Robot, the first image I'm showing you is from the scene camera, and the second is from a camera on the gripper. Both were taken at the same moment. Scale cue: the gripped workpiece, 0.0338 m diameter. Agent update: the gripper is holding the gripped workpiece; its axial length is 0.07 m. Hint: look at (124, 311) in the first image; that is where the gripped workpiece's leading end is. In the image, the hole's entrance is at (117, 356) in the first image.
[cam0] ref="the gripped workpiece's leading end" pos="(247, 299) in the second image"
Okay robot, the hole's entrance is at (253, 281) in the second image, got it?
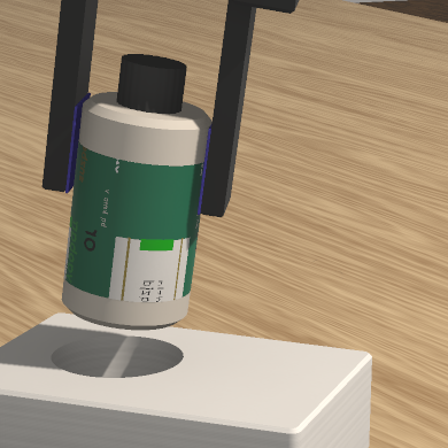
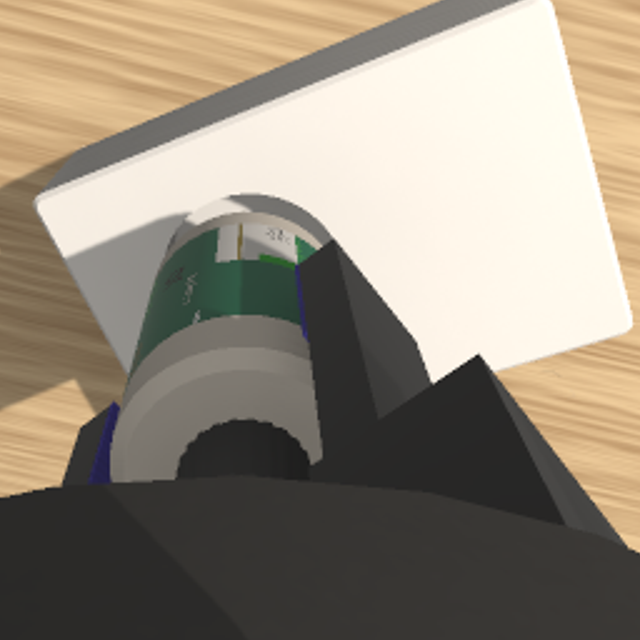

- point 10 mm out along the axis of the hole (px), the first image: (117, 321)
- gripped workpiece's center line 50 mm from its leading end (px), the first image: (145, 135)
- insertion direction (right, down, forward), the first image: [-0.07, 0.95, 0.30]
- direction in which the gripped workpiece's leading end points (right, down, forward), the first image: [-0.19, 0.94, 0.29]
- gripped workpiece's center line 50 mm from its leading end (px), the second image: (245, 444)
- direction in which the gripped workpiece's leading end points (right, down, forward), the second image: [-0.01, -0.44, 0.90]
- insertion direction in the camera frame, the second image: [0.09, -0.50, 0.86]
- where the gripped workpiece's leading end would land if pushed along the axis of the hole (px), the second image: (254, 270)
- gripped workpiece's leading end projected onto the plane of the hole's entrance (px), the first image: (124, 354)
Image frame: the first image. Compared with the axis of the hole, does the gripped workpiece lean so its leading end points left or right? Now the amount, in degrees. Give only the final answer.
left, 7 degrees
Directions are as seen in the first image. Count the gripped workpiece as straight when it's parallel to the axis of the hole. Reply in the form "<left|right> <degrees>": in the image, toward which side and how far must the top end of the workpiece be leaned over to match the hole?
left 7
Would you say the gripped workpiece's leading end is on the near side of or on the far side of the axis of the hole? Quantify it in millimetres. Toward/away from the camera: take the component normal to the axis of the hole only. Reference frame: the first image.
far side, 1.4 mm
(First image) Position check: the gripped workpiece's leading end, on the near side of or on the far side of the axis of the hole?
far side
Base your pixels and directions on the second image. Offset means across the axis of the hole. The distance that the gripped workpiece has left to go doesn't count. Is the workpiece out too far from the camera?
No
